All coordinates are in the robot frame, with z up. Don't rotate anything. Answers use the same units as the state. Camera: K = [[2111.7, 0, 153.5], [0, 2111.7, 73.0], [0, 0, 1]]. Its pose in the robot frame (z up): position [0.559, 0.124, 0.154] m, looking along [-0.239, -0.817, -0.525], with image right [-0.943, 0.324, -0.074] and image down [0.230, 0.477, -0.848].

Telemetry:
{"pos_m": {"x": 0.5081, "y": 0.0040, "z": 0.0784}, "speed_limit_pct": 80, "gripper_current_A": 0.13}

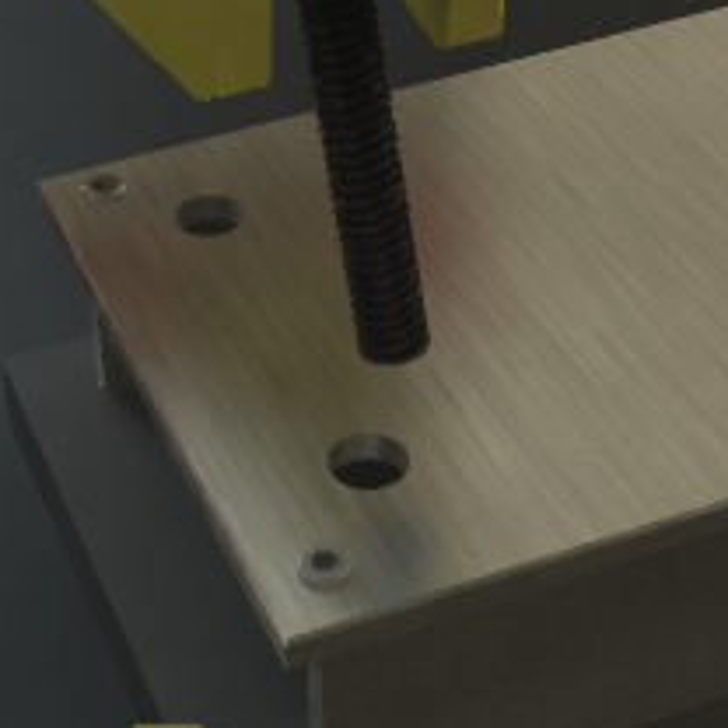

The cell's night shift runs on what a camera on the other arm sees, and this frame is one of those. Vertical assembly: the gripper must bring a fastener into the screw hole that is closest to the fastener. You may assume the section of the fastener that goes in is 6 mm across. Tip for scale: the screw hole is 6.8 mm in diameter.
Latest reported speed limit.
80%
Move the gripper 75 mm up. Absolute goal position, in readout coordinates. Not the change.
{"x": 0.5081, "y": 0.0040, "z": 0.1534}
